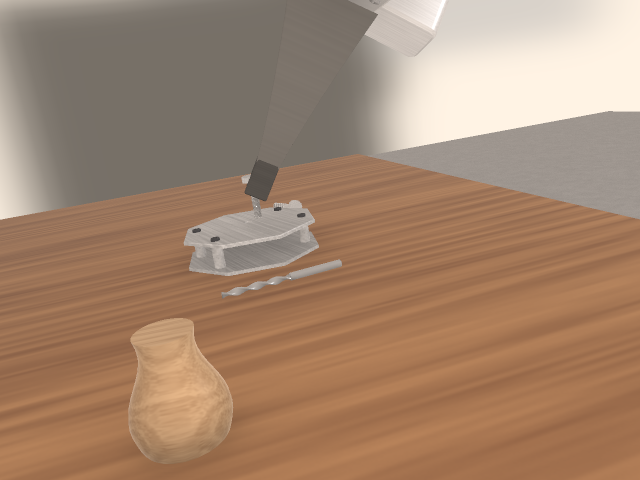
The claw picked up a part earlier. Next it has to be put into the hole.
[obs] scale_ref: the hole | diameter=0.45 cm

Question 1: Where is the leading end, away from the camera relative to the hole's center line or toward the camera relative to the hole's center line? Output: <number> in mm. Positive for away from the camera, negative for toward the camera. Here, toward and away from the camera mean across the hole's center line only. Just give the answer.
-4.3
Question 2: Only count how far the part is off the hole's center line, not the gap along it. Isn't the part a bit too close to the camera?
Yes
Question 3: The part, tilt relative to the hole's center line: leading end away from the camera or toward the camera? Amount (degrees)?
Unclear from this view: somewhere between 12 degrees toward and 18 degrees away. A closer look or another angle would help.
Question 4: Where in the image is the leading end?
(258, 217)
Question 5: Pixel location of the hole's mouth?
(248, 222)
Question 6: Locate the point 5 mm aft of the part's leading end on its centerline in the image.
(256, 207)
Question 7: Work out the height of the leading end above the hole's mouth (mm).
2.4 mm
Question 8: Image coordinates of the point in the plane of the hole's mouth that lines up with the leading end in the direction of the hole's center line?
(259, 222)
